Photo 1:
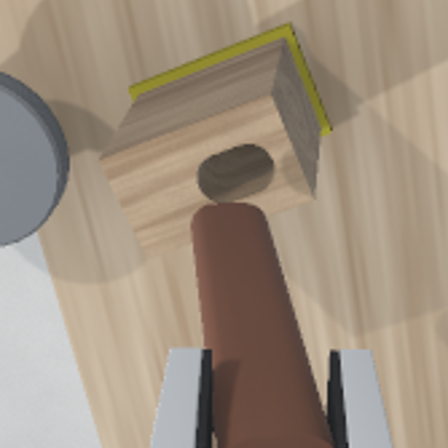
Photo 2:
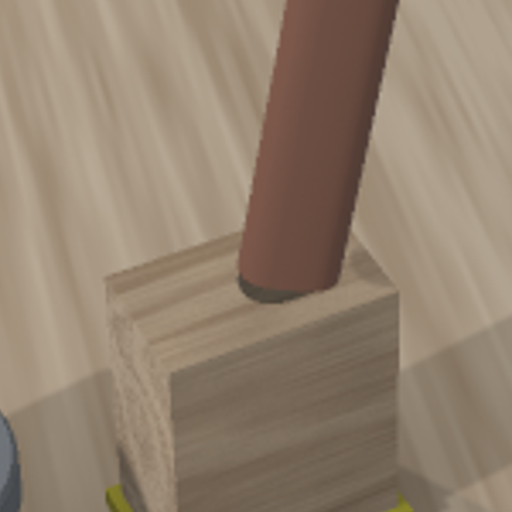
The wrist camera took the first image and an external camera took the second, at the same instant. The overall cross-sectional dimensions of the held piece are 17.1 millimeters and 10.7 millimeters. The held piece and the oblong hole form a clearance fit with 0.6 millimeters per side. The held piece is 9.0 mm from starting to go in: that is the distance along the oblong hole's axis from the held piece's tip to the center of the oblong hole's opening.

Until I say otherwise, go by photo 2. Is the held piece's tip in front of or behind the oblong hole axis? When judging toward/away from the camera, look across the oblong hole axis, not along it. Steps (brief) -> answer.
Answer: Photo 2: leading end at [288, 269], oblong hole at [290, 274]
Photo 1: leading end at [229, 225], oblong hole at [235, 174]
Let g be the gap along the axis, d the offset away from photo 2's camera, and s the offset to the right in photo 2
s ≈ -0.2 mm
In photo 2 it looks 0.8 mm out along the axis: 0.74 g + 0.67 d = 0.8
In photo 1 it looks 11.4 mm out along the axis: 0.36 g - 0.91 d - 0.2 s = 11.4
Solving: g = 9.1 mm, d = -8.9 mm
Answer: in front

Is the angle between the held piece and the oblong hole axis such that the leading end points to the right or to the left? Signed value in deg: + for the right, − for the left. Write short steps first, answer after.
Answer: Leading end at [288, 269]
30 mm back along its center line: [318, 122]
If it were straight, that would be at [285, 126]
The difference has a component of 32.8 px to the right
At about 6.36 px/mm, that's 32.8 / 6.36 = 5.2 mm
Its tail end leans asin(5.2 / 30) = 10° that way, so its leading end points to the left
Answer: -10

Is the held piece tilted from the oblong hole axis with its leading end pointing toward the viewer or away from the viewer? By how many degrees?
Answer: toward, 3°

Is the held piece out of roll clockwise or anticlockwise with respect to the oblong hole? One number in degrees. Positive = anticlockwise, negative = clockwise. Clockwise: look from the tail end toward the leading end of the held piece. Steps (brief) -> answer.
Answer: Across its leading end, its midline runs from [237, 265] to [339, 273]
Matched to the oblong hole, that would run from [242, 278] to [333, 260]
So it's rolled about 23° clockwise
Answer: -23
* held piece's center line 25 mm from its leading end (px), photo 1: [238, 269]
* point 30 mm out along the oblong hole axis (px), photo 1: [221, 226]
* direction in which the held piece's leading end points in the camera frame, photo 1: [-0.12, -0.47, 0.87]
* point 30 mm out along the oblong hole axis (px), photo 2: [287, 135]
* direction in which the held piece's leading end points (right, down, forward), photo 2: [-0.18, 0.82, 0.54]
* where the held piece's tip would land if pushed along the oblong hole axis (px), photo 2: [289, 310]
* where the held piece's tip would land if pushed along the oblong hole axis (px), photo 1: [233, 210]
